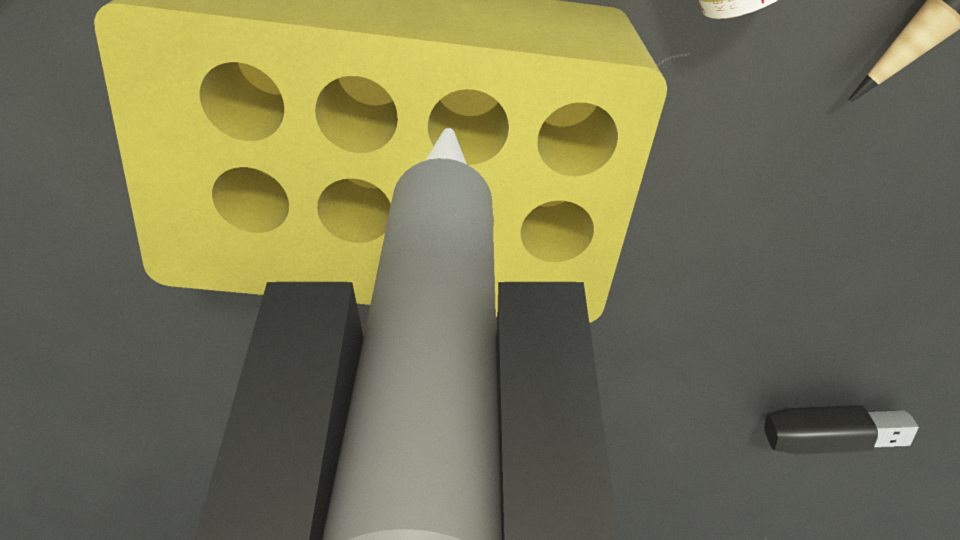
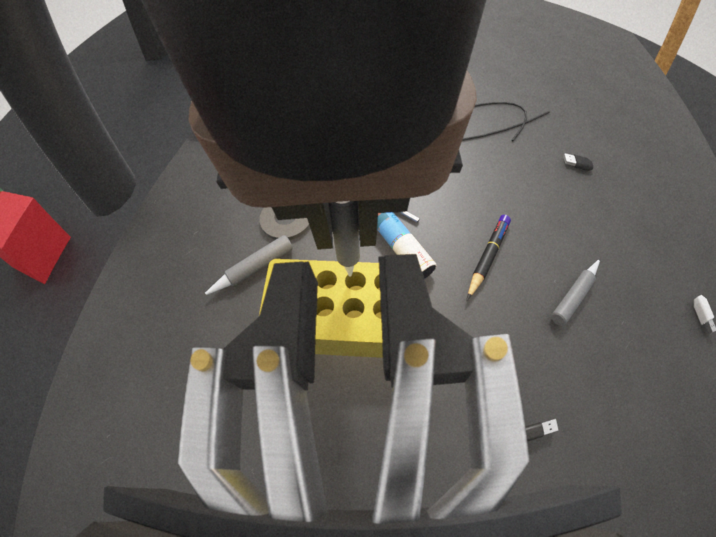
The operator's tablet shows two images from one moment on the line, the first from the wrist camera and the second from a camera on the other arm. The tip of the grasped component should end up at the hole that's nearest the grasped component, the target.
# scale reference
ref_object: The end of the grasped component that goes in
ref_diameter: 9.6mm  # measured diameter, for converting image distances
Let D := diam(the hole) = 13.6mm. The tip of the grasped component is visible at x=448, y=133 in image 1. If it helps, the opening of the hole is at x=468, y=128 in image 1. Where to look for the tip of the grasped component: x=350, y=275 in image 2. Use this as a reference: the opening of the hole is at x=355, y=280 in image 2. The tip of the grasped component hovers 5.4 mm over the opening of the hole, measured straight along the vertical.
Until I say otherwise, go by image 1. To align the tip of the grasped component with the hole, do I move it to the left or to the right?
right
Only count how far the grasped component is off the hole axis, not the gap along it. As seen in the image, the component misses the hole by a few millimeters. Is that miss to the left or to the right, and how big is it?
To the left, 3 mm
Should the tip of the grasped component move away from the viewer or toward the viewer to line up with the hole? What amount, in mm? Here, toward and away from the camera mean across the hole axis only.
away, 1 mm
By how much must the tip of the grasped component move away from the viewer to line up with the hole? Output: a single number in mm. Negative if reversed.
1
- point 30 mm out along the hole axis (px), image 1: x=465, y=223
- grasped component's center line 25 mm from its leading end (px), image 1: x=441, y=215
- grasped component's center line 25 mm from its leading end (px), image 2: x=348, y=253
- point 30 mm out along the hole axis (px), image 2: x=353, y=256
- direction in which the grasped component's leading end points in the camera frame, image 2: [0.01, 0.49, 0.87]
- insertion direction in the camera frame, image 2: [0.01, 0.49, 0.87]
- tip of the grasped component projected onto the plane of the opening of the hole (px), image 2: x=350, y=279
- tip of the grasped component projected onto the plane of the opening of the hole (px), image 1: x=449, y=120
